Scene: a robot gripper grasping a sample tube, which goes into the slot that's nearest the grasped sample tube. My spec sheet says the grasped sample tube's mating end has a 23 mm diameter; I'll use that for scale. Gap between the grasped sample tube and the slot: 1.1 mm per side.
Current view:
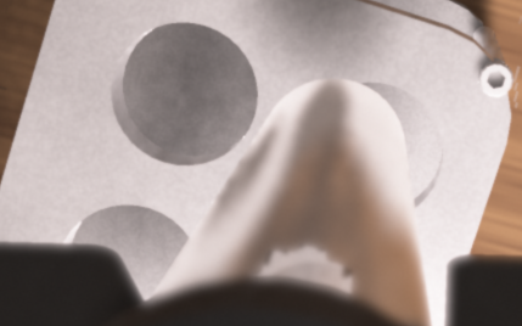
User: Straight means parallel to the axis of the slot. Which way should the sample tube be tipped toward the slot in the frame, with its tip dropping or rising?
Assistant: rising

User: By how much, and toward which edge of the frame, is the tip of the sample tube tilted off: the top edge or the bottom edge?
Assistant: 2.8° toward the bottom edge

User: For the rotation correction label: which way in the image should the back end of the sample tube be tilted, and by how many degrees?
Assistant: Left, 3.2°

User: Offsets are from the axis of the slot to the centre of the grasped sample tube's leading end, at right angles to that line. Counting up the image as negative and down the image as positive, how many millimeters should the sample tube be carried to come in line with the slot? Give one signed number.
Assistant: +5 mm

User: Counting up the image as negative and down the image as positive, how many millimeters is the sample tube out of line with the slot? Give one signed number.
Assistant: -5 mm

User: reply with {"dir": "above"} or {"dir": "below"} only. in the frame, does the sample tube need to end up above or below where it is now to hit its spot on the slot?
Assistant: {"dir": "below"}

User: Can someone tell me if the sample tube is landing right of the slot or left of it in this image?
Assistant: It's landing left of it.

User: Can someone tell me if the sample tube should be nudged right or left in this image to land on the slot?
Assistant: It should be nudged right.
